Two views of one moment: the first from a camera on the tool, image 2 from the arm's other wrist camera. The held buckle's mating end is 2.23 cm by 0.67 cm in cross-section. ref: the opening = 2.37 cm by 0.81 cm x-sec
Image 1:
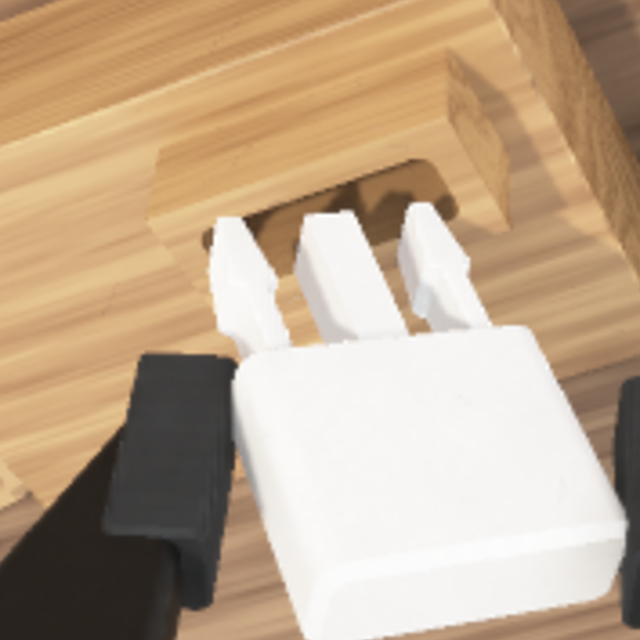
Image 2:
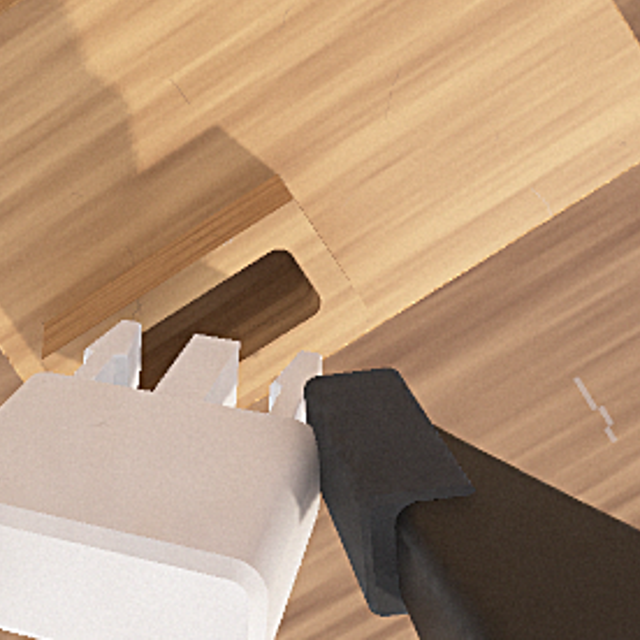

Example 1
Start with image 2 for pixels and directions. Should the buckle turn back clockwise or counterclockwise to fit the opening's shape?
counterclockwise
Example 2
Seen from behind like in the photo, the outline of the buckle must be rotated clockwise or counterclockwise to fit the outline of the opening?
counterclockwise
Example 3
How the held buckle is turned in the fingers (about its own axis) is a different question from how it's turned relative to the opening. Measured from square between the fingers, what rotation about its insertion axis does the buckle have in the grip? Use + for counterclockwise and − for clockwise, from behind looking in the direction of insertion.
-10°
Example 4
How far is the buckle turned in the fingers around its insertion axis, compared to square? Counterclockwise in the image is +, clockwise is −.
-10°
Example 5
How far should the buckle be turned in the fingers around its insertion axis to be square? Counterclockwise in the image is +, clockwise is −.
10°
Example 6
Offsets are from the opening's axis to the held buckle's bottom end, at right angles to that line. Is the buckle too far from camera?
Yes
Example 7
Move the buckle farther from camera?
No
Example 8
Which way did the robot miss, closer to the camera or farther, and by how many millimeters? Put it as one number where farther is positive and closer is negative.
+2 mm
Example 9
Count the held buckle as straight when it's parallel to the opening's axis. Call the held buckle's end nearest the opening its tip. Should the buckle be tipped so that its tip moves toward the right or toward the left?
Its tip should move toward the left.
